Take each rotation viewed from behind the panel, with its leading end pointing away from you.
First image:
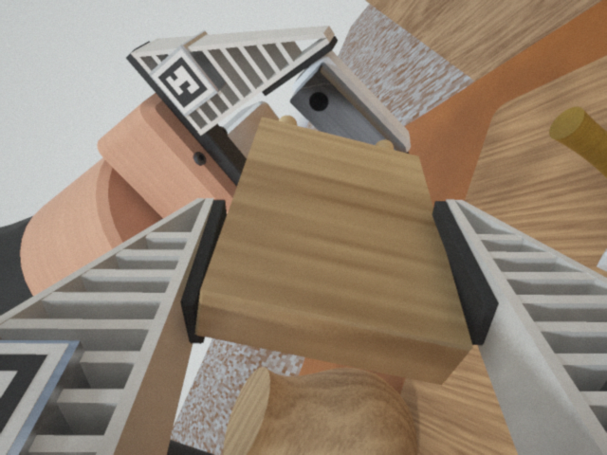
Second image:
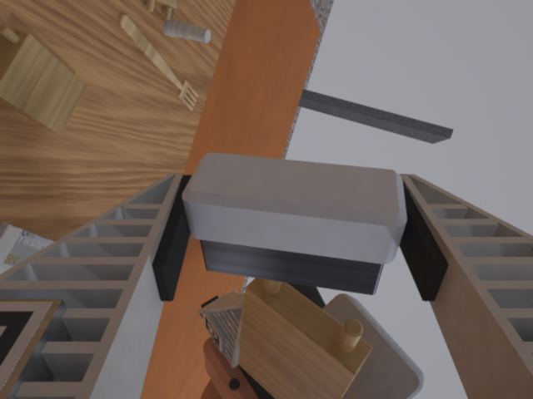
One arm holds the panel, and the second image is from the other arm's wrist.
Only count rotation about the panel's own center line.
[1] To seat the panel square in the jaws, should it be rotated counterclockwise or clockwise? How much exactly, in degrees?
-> 13° counterclockwise
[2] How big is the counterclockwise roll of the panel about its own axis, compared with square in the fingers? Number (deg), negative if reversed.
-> -13
